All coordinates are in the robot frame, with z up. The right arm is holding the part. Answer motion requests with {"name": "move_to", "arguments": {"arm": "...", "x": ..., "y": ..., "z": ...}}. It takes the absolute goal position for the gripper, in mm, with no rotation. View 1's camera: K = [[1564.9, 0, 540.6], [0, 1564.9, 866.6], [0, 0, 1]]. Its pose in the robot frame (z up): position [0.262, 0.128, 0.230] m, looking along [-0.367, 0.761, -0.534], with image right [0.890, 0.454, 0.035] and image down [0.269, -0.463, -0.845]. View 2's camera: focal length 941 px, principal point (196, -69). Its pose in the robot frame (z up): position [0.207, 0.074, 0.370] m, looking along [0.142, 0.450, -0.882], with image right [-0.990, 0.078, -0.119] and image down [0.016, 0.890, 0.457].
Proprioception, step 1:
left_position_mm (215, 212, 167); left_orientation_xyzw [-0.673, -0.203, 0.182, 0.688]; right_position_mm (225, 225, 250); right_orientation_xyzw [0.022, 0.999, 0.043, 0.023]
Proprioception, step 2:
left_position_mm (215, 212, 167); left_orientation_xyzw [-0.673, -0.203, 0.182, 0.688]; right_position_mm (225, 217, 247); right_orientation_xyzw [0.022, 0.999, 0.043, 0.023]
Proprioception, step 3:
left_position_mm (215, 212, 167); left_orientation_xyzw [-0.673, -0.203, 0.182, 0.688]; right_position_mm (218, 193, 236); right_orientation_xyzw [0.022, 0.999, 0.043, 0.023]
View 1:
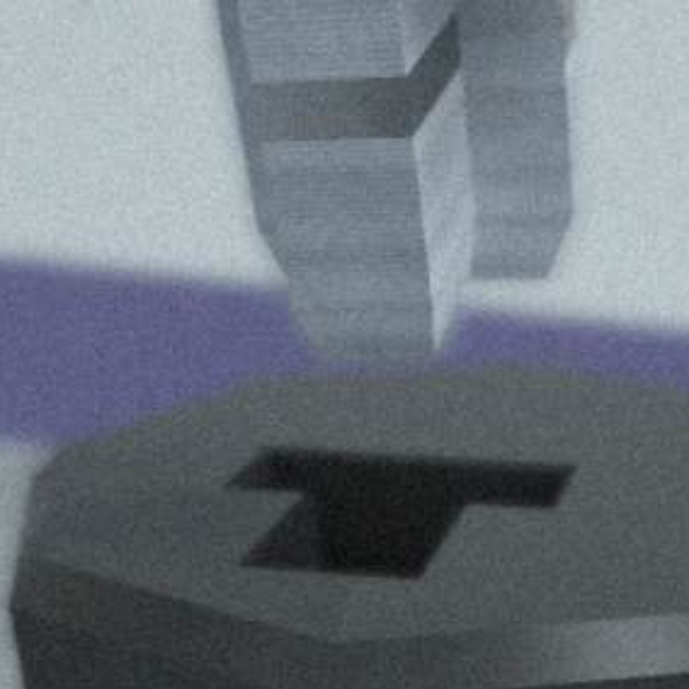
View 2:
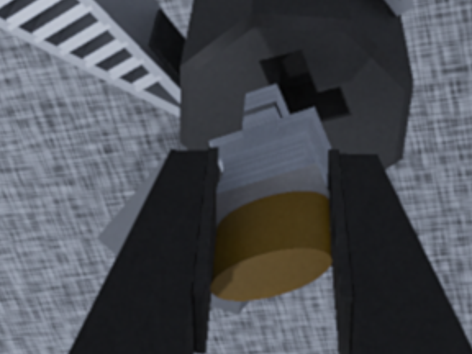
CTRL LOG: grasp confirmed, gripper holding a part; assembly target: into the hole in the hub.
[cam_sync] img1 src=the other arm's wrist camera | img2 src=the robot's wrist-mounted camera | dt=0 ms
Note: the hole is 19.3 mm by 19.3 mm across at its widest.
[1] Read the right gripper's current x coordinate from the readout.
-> 218 mm
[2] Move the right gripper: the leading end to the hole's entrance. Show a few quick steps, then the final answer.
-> Now at (218, 193, 236)
Move by (-3, 2, -12)
x: 218 - 3 = 215
y: 193 + 2 = 195
z: 236 - 12 = 224
Final answer: {"name": "move_to", "arguments": {"arm": "right", "x": 215, "y": 195, "z": 224}}
